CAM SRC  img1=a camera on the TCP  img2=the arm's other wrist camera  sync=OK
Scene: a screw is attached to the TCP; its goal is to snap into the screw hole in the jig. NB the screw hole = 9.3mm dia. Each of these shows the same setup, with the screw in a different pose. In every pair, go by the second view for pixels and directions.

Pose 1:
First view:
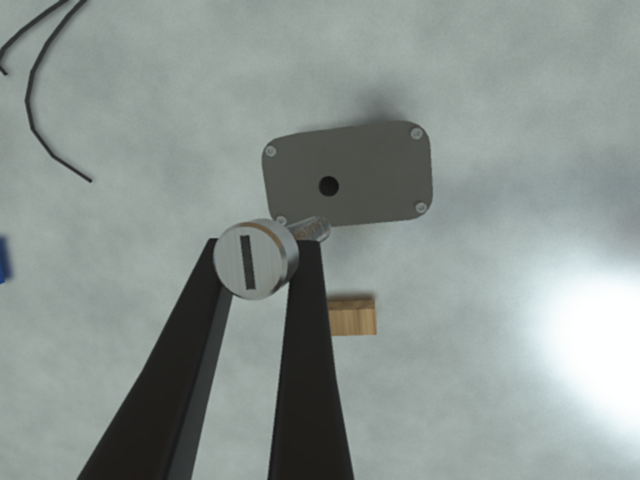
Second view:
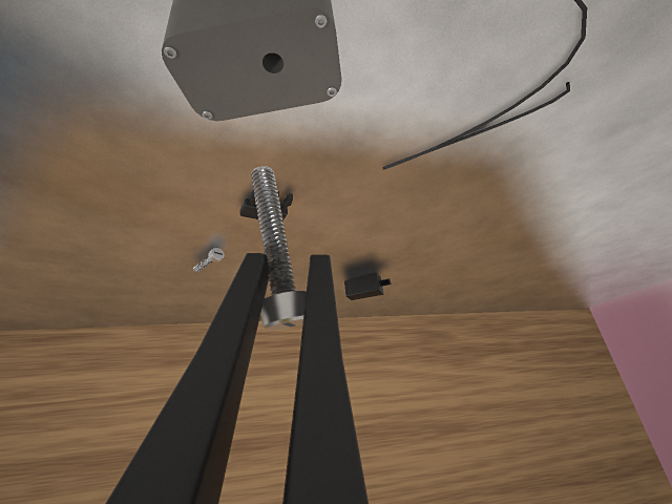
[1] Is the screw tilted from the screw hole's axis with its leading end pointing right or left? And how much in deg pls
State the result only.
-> Left, 9 deg
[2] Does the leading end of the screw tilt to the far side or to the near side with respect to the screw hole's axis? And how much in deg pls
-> Near side, 6 deg
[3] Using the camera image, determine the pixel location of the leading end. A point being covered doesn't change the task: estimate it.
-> [262, 172]
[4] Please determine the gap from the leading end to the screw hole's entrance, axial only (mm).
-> 63 mm

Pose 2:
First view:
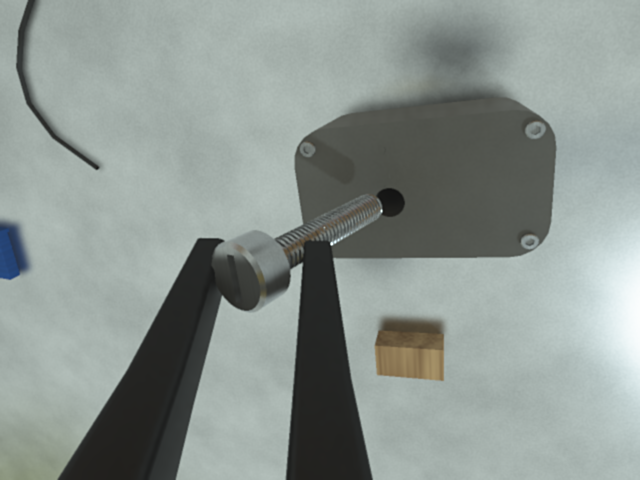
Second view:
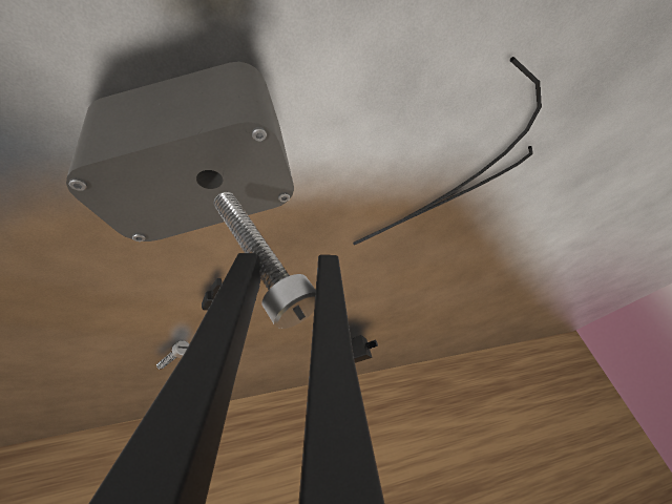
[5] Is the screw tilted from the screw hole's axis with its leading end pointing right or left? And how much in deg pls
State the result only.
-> Left, 20 deg
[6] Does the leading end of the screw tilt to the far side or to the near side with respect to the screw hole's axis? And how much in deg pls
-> Far side, 6 deg
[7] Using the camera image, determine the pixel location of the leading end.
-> [224, 200]
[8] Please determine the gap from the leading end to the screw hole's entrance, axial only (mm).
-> 10 mm

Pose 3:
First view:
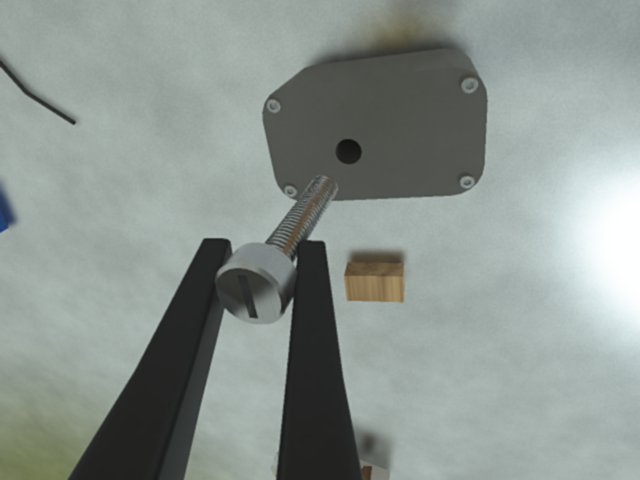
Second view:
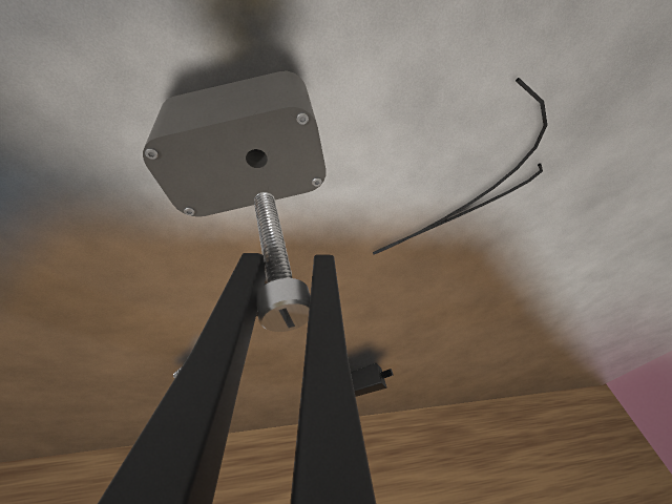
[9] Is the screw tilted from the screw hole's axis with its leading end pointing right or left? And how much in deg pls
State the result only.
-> Left, 5 deg
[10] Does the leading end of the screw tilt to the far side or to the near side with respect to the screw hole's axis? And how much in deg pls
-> Far side, 1 deg
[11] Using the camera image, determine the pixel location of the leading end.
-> [264, 200]
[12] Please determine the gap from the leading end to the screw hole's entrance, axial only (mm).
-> 29 mm

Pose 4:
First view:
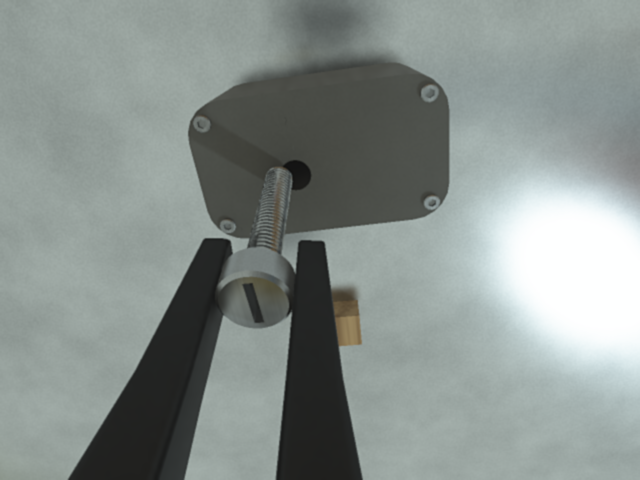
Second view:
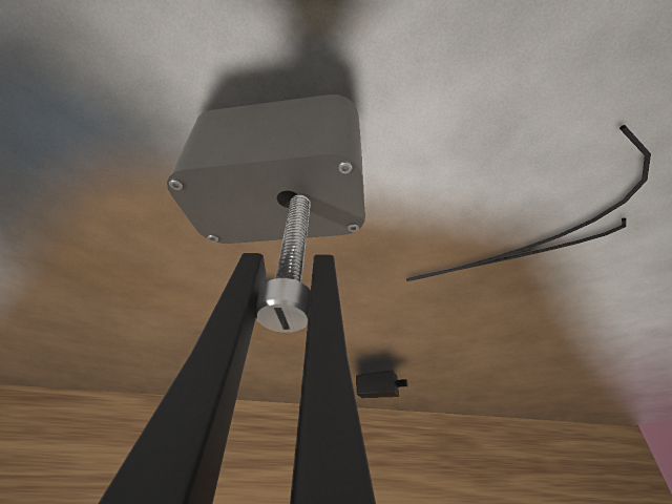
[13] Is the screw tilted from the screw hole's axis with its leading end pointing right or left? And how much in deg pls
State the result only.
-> Right, 2 deg
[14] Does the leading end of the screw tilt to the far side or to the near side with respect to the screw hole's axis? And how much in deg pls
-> Far side, 8 deg
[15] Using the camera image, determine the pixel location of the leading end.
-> [300, 202]
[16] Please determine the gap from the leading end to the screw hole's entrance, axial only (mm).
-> 2 mm

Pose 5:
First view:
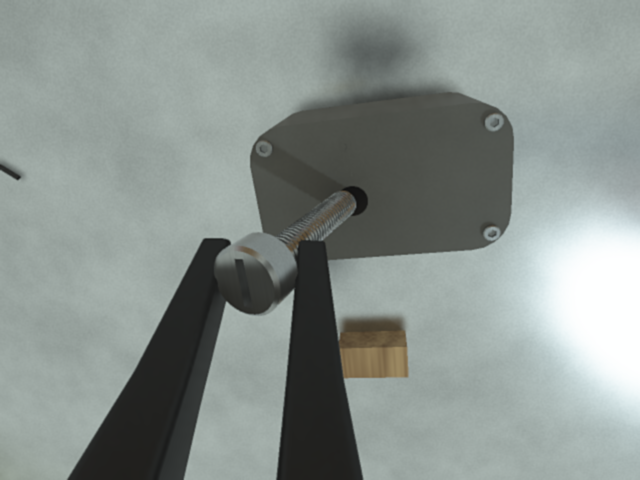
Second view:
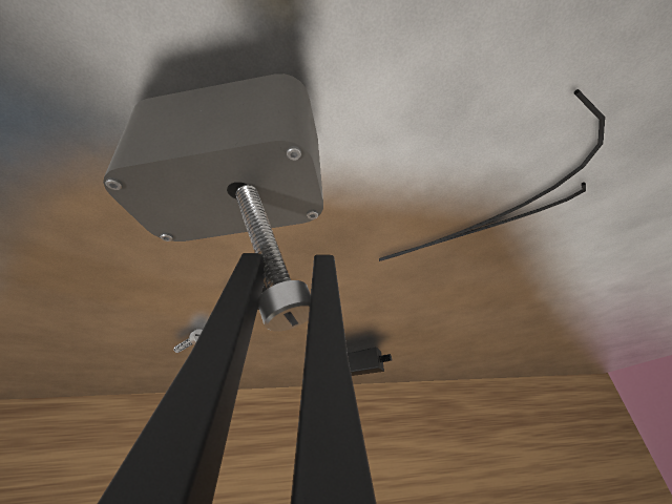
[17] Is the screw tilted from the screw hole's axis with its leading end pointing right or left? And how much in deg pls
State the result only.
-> Left, 17 deg
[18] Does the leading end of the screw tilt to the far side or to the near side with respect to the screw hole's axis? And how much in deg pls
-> Far side, 6 deg
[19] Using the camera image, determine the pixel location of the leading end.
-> [246, 192]
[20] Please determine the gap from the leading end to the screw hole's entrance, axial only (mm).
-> 1 mm

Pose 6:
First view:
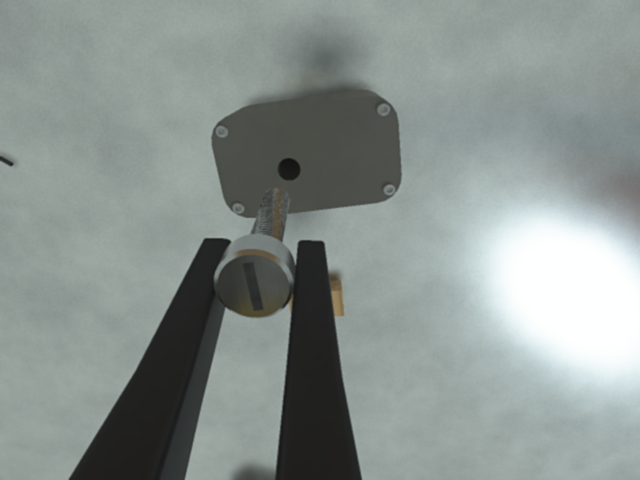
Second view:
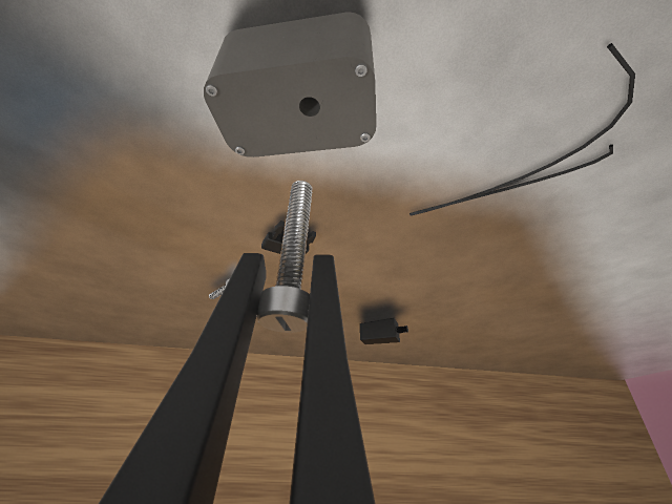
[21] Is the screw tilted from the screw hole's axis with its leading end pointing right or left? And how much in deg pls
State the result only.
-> Right, 2 deg
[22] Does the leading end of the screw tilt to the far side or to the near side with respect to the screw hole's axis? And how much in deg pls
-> Far side, 1 deg
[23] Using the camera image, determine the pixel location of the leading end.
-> [302, 187]
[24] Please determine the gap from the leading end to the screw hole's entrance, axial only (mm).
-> 47 mm
